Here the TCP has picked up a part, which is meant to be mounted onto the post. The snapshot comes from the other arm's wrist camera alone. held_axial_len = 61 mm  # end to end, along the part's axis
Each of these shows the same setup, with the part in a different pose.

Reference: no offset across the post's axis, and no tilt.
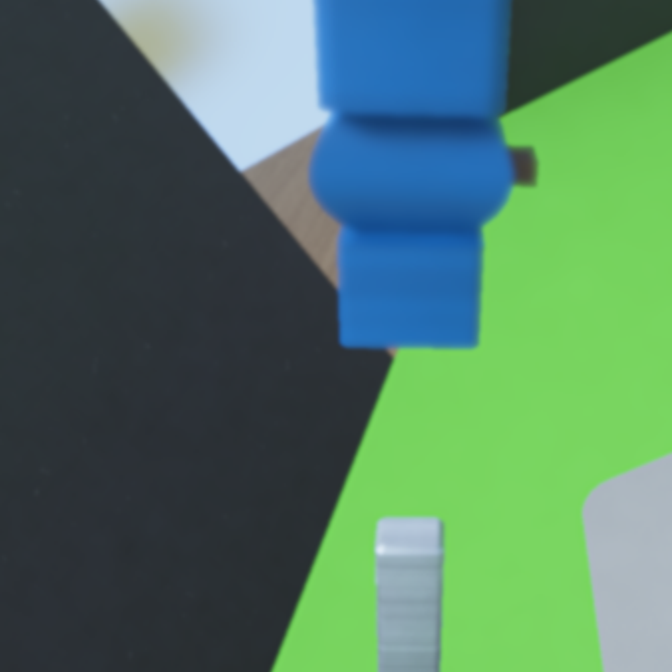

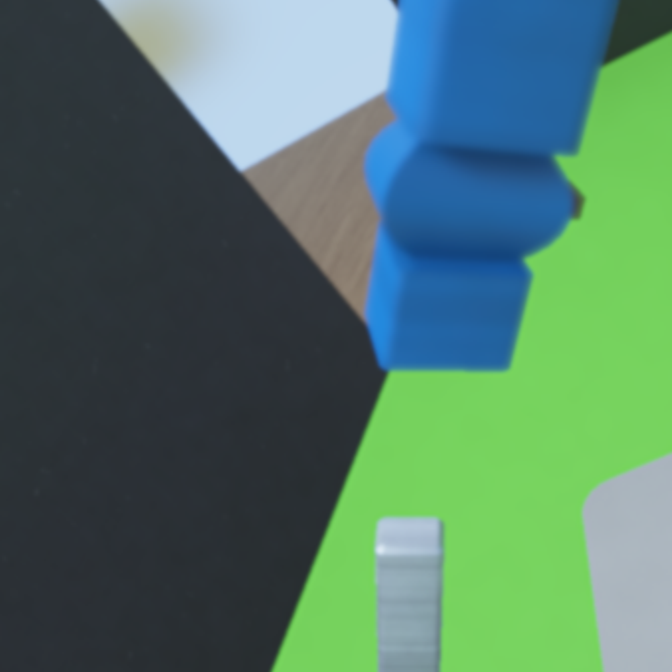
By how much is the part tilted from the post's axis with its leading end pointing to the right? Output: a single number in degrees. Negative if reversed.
-9
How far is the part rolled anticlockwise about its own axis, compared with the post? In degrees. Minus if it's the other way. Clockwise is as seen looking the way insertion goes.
14
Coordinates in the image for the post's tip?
[410, 531]
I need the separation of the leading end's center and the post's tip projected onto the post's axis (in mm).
20.2

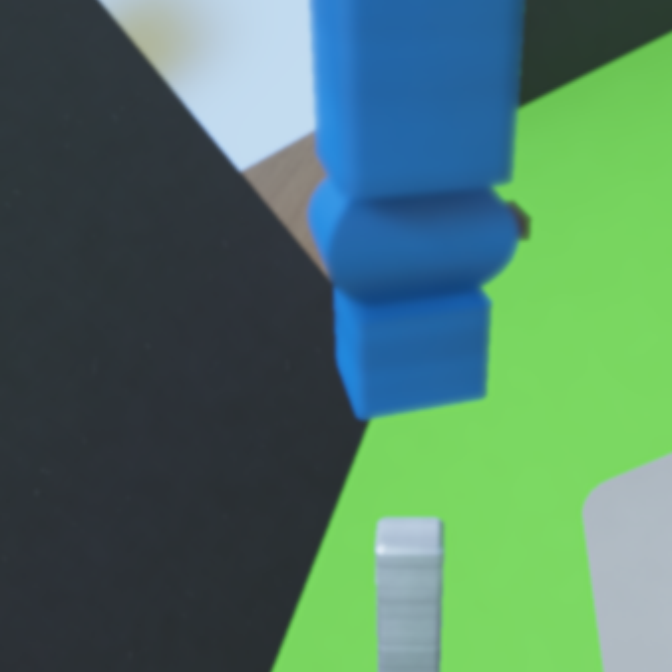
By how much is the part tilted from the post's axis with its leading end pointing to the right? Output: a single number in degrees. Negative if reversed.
0
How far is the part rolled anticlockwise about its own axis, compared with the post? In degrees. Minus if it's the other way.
17
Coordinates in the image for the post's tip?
[410, 531]
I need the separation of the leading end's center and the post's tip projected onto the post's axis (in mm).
17.3

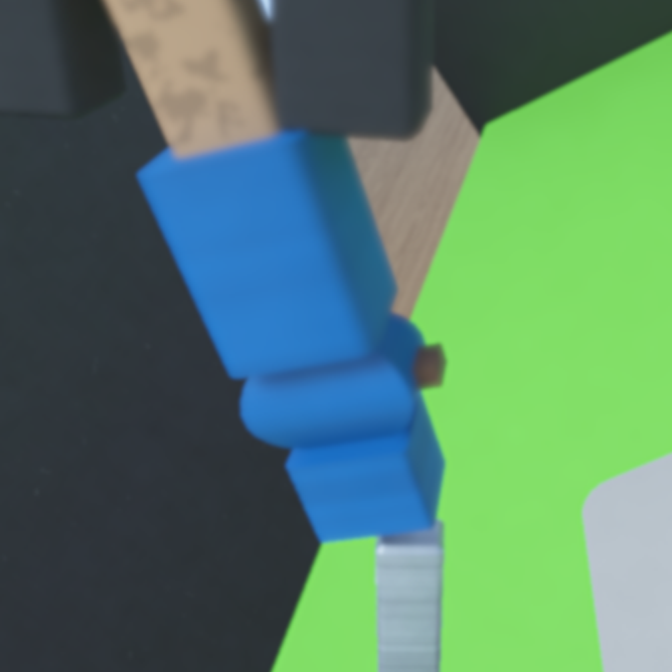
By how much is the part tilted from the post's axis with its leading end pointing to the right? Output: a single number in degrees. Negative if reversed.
17
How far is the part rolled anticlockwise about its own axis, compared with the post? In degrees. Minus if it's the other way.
-7
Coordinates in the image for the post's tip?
[410, 531]
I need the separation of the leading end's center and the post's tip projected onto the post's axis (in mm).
4.0

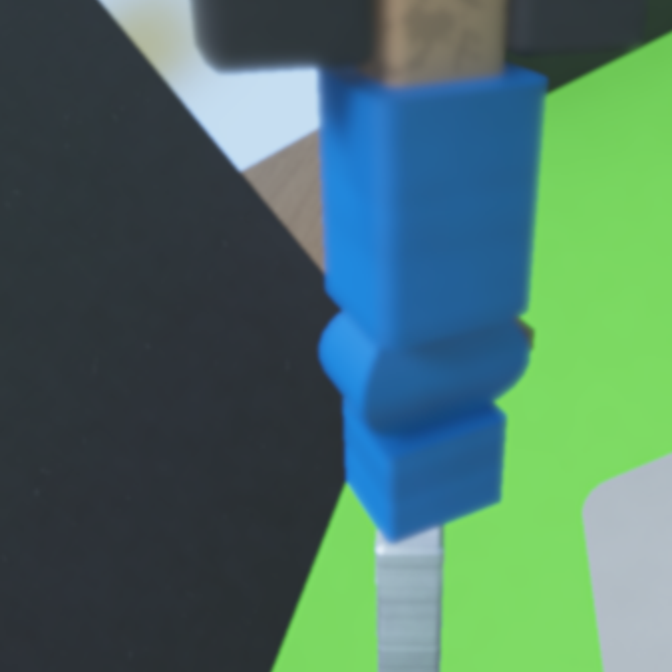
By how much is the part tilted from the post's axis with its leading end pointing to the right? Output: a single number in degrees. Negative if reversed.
0
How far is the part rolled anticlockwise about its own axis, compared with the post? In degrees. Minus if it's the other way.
29
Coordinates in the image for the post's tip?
[410, 531]
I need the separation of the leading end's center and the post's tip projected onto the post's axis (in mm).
8.1

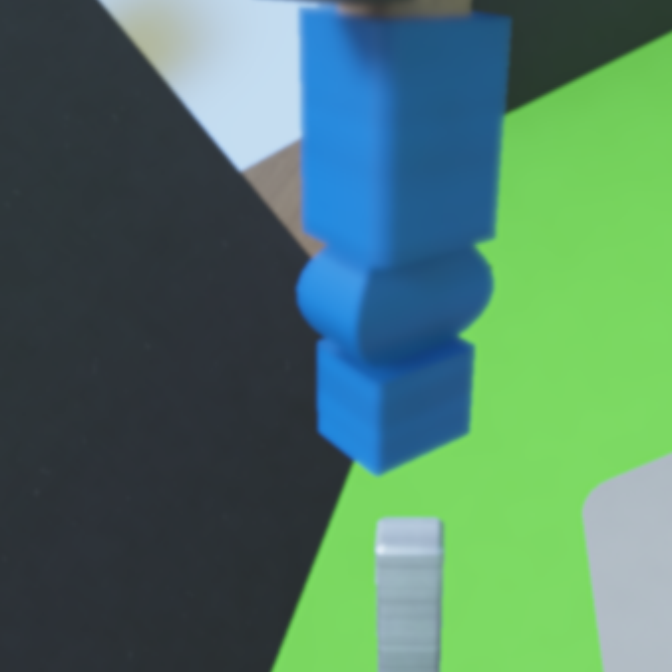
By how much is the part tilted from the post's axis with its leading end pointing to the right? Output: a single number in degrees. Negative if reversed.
-1
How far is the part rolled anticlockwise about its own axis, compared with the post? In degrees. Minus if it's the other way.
41
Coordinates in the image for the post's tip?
[410, 531]
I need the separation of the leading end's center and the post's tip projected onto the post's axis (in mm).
10.7

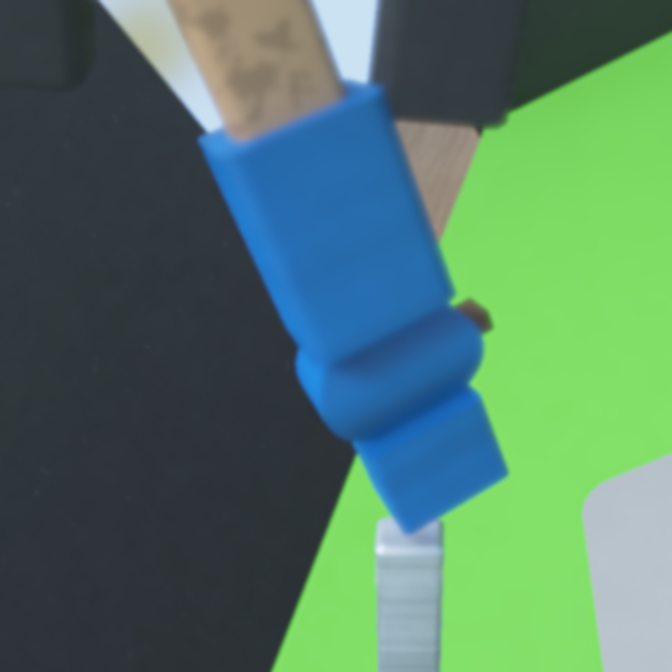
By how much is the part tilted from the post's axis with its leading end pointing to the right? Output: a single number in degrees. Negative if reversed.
19
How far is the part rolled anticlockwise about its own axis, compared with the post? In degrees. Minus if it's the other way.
25
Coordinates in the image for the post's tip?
[410, 531]
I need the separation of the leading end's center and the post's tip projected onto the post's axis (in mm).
5.8

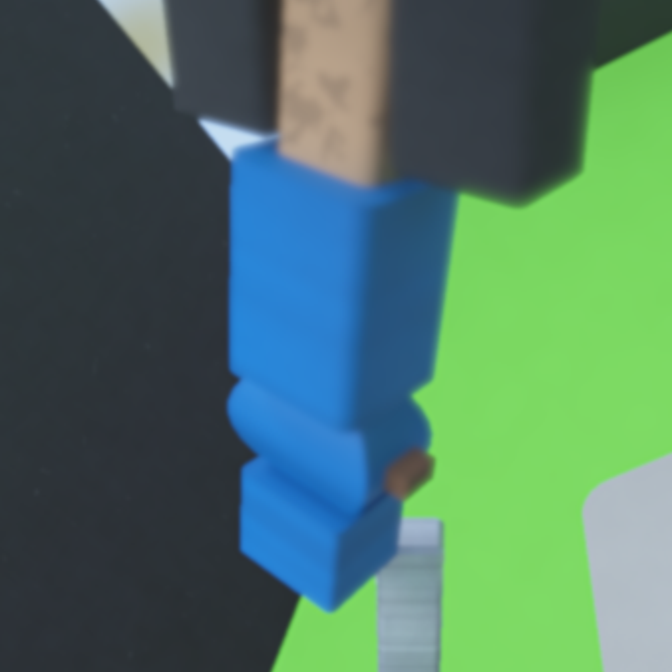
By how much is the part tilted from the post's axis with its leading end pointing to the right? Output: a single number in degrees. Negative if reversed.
-6
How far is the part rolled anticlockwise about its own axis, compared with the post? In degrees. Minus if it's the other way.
-36
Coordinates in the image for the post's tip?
[410, 531]
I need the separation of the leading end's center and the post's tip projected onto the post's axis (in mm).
2.6
